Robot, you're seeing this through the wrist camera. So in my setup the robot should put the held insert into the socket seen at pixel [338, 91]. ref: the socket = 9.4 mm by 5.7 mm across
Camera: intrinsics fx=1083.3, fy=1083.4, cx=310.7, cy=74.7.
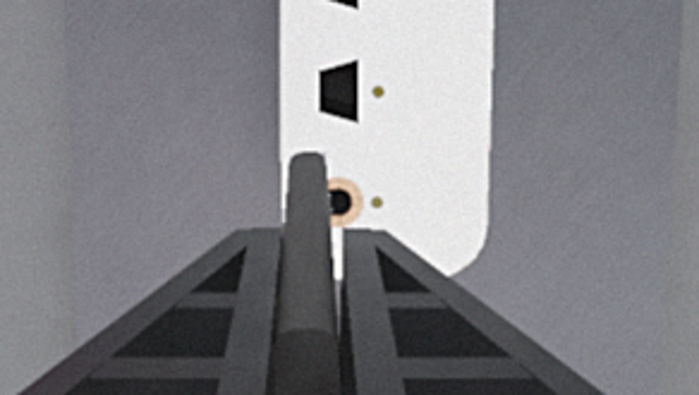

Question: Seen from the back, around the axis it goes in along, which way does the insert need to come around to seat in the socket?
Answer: Clockwise
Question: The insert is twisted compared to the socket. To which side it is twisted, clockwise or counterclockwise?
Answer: Counterclockwise
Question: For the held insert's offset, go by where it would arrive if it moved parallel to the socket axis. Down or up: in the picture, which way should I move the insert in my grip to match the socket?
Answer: up
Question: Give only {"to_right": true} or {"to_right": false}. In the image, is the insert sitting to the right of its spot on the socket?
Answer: {"to_right": false}
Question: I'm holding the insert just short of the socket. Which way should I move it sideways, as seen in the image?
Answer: Right.
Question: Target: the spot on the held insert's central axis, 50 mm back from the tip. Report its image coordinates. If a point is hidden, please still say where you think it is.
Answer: (311, 331)
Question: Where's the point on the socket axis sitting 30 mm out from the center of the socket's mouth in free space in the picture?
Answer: (344, 140)
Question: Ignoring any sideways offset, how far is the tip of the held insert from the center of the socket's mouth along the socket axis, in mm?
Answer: Unclear from nearly end-on: roughly 2 to 18 mm. A look from the side would settle it.
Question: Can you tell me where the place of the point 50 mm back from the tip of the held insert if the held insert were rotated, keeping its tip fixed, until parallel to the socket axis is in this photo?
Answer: (311, 331)
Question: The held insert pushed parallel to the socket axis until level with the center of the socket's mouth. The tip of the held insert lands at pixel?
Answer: (311, 159)
